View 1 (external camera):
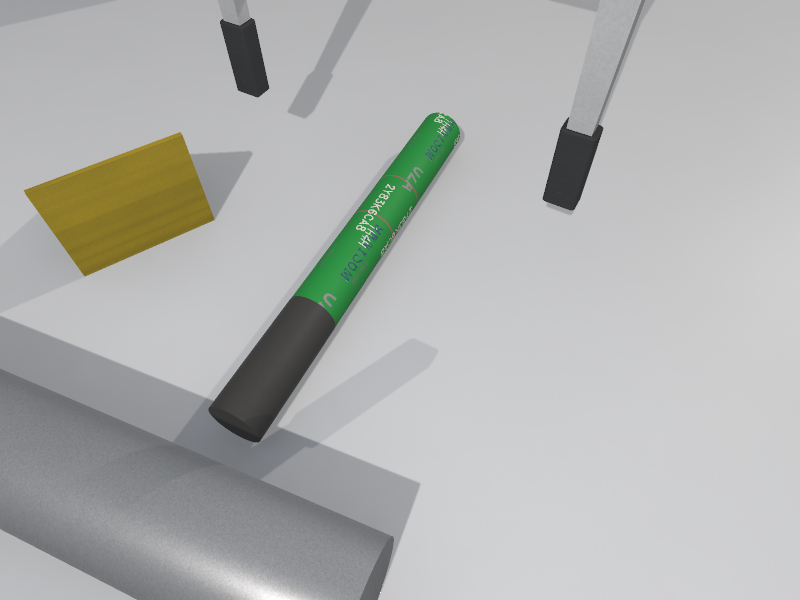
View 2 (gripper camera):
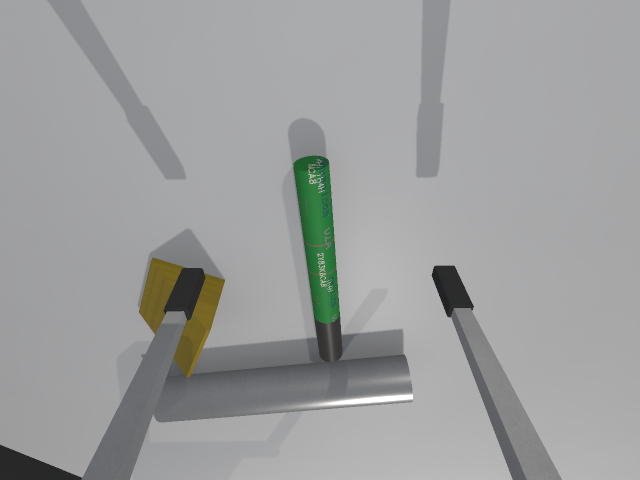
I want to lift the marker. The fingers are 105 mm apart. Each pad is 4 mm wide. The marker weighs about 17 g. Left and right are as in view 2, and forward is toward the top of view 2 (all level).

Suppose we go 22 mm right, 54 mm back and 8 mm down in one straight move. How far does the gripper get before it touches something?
All the way
